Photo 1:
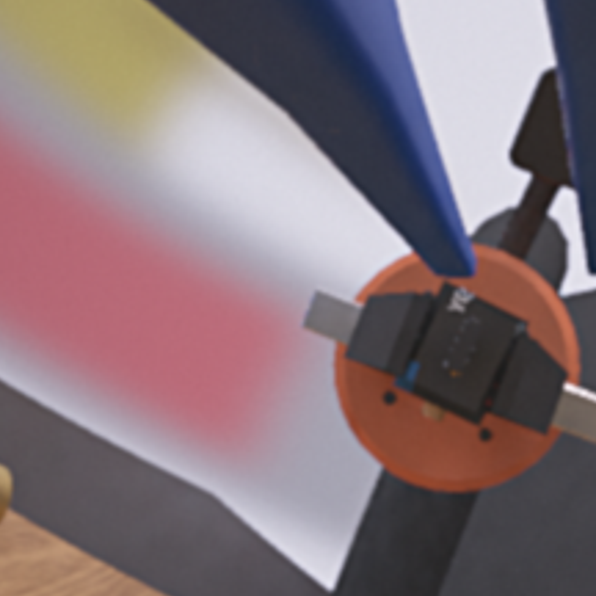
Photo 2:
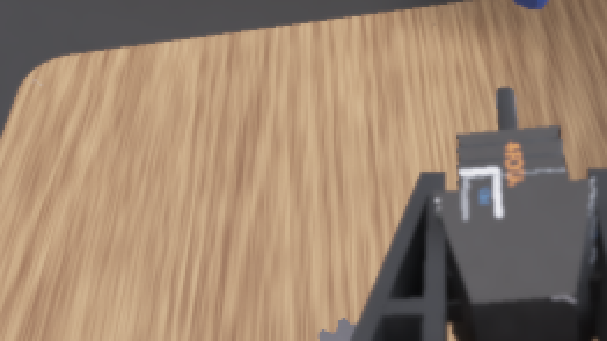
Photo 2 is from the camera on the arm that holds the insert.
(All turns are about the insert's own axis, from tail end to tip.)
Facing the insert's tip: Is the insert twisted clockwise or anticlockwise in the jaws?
Clockwise
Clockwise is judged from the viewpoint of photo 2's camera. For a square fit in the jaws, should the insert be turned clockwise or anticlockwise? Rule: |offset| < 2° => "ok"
Clockwise
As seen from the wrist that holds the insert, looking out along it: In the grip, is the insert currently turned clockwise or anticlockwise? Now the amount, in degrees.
4.7° anticlockwise
